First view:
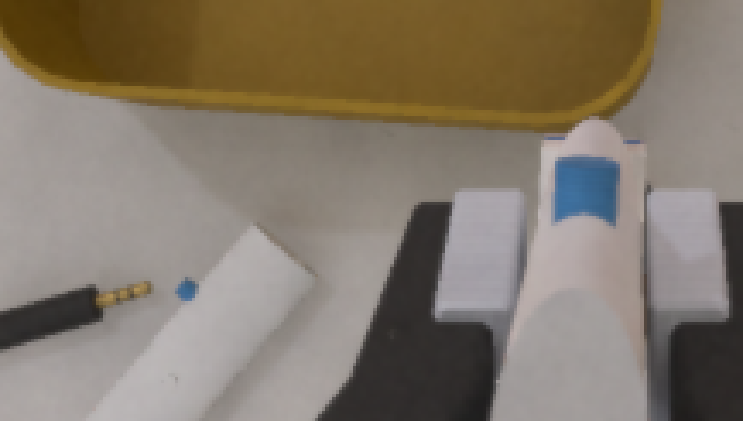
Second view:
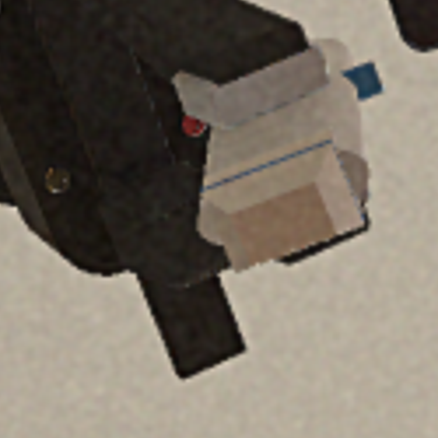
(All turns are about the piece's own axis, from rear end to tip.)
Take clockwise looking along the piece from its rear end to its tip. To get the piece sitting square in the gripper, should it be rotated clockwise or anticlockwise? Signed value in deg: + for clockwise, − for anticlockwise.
-3

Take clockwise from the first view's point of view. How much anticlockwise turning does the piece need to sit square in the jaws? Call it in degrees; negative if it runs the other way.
3

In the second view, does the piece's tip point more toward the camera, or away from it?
Toward

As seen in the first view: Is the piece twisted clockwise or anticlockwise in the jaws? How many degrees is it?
Clockwise, 3 degrees
